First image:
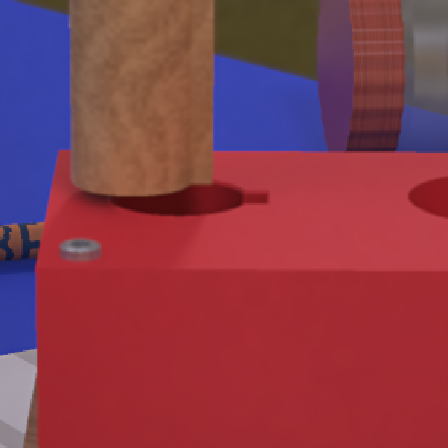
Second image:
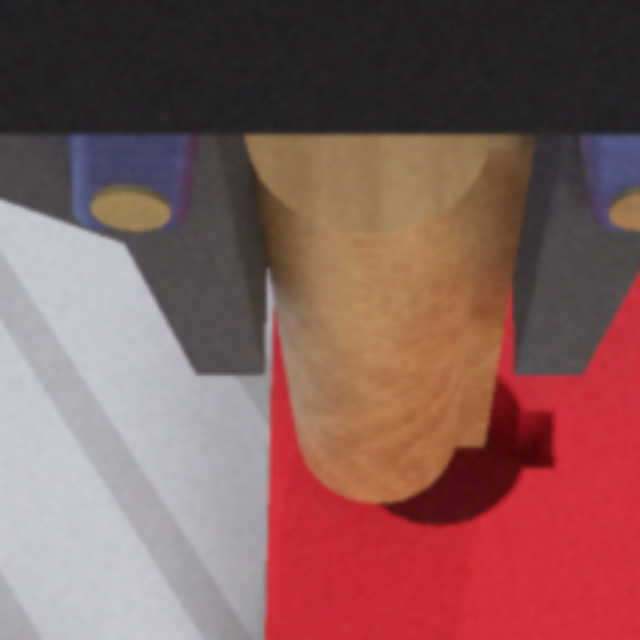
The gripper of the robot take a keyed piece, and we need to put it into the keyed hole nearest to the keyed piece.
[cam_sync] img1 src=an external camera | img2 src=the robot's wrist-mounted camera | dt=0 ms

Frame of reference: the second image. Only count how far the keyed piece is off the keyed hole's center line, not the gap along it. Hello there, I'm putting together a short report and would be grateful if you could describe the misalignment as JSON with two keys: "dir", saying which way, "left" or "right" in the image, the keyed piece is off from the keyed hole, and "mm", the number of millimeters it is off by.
{"dir": "left", "mm": 6.5}
